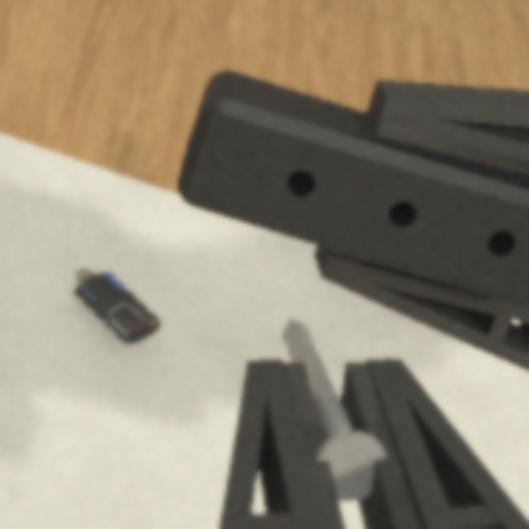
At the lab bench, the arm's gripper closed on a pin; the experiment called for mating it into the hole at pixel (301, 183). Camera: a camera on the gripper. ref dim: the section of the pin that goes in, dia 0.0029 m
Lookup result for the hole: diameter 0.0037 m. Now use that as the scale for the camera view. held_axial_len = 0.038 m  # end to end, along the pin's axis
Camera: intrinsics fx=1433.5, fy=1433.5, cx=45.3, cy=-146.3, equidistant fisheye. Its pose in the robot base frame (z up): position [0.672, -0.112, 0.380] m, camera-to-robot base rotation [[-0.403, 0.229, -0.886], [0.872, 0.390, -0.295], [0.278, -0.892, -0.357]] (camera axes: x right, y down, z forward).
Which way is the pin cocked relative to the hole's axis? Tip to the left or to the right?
left

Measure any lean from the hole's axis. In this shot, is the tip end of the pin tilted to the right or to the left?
It's tilted to the left.

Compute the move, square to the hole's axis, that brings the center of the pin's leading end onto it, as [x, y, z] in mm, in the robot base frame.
[-1.2, -1.7, 6.8]

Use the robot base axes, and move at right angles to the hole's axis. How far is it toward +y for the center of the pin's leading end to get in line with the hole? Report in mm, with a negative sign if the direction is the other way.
-1.7

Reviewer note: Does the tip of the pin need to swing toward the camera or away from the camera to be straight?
The tip needs to swing 4° toward the camera.

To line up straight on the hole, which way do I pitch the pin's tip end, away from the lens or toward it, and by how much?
Toward the lens, 4°

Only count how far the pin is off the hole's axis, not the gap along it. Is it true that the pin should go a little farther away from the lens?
No

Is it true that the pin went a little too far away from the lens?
Yes

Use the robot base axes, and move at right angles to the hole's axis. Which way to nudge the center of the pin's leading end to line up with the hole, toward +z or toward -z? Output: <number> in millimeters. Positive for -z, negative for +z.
-6.8

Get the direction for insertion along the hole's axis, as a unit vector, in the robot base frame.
[-0.96, -0.18, -0.21]
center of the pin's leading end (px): (290, 320)
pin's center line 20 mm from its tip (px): (318, 390)
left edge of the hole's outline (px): (286, 183)
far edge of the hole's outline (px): (301, 197)
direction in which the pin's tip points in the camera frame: [0.02, -0.03, 1.00]
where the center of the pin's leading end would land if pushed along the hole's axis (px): (291, 235)
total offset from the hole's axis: 7.1 mm
